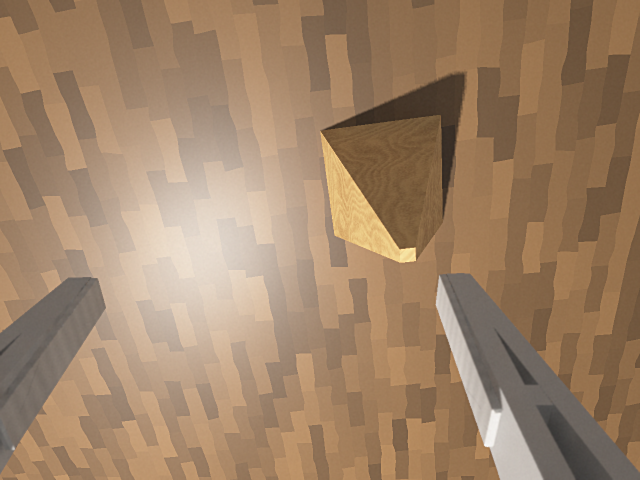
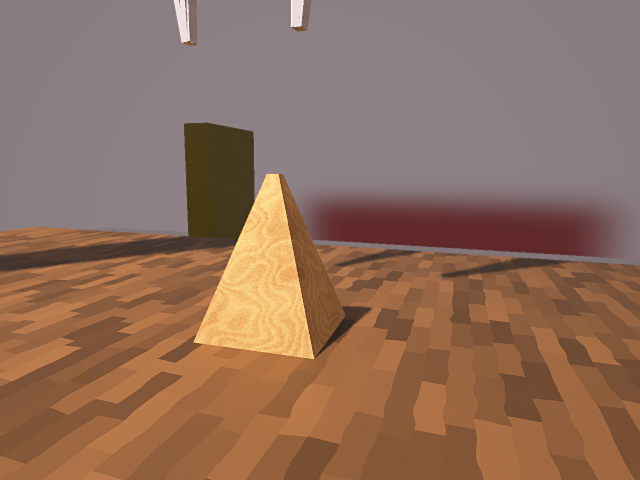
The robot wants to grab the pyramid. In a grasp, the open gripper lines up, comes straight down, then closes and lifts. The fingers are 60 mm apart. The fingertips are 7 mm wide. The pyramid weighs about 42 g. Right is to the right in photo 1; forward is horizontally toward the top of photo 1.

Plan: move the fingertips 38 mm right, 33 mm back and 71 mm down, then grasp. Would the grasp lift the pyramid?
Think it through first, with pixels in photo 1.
Open fingertips: [316, 253] and [493, 251]
Their height above the table: 66 mm
Way in: clear.
The fingers overlap it by 3 mm from their tips.
Width at the pads: 7 mm
Once gripped, the pads press on it about 20° from head-on.
Weight: about 42 g
Center of mass: [389, 195], 1 mm horizontally from the middle of where it's gripped
The pads can hold that.
Answer: Yes.

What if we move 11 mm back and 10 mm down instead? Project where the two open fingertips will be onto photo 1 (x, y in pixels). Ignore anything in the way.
[133, 306] and [420, 303]

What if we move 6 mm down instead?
[114, 274] and [430, 271]

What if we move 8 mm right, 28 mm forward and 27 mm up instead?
[16, 215] and [597, 208]
